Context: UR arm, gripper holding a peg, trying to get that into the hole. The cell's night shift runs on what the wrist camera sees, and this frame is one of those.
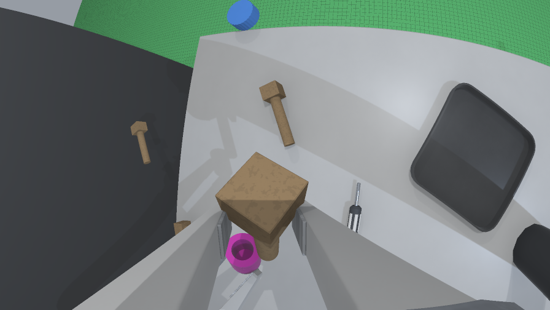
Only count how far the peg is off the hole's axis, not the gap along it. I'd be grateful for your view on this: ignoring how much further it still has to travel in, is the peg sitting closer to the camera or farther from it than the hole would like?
closer
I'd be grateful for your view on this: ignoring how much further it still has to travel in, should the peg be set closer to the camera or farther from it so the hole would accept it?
farther
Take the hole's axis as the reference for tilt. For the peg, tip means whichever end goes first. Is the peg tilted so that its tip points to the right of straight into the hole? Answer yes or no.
yes
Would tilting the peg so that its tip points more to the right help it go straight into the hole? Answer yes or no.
no
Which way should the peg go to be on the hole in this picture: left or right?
left
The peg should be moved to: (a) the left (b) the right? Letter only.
a
